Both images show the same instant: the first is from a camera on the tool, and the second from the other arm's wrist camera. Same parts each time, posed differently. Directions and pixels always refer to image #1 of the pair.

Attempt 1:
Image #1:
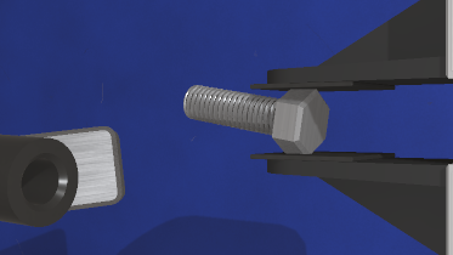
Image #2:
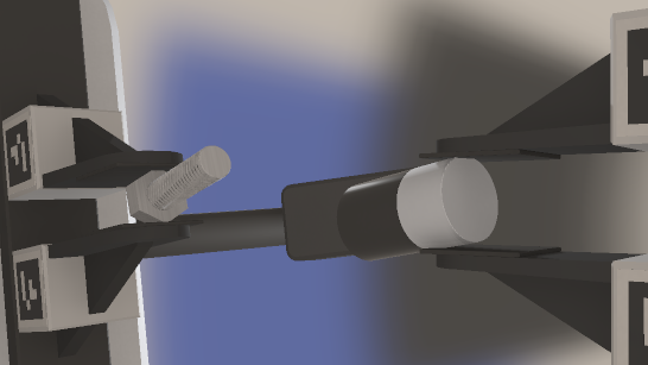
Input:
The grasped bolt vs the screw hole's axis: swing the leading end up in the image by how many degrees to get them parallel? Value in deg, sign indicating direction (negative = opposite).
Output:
-6.8
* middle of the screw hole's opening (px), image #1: (44, 182)
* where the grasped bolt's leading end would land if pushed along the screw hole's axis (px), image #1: (141, 100)
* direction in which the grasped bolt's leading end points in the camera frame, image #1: [-0.84, -0.15, 0.52]
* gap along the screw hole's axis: 11.8 mm

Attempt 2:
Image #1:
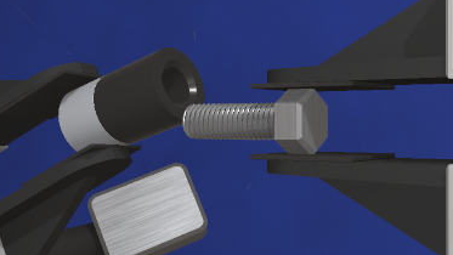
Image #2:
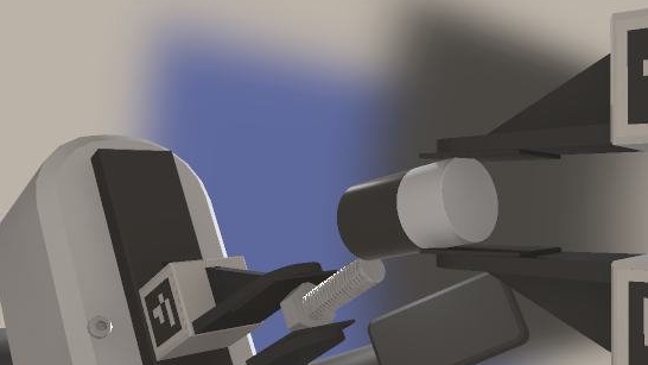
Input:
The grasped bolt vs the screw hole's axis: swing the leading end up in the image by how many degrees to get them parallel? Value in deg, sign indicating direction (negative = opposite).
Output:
-16.4
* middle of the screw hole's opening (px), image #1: (179, 83)
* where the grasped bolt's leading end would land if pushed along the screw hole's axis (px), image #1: (178, 127)
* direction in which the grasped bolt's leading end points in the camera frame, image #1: [-0.85, 0.01, 0.53]
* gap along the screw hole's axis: 3.3 mm

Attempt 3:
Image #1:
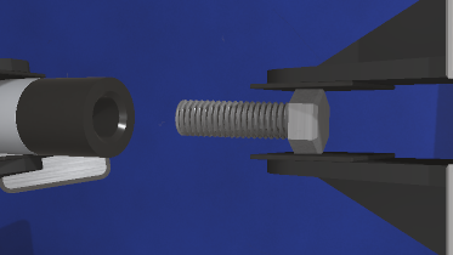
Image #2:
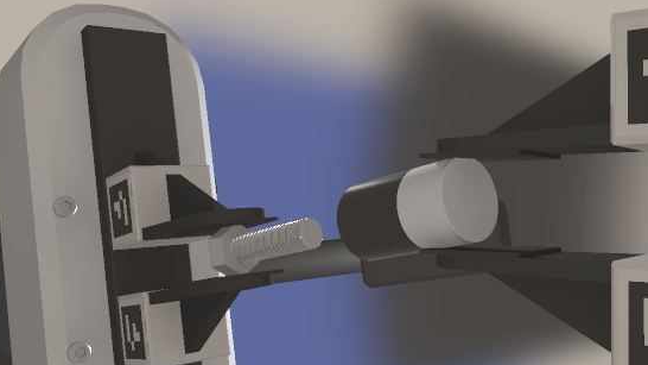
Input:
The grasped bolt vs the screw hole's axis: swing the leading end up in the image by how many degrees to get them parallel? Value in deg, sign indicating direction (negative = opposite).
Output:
-1.0
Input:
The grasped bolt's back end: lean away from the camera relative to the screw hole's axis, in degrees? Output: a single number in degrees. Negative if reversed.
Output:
9.6
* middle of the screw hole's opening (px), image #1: (110, 117)
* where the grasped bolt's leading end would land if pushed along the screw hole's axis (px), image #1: (116, 117)
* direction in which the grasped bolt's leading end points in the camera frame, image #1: [-0.96, -0.02, 0.28]
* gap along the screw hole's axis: 13.3 mm
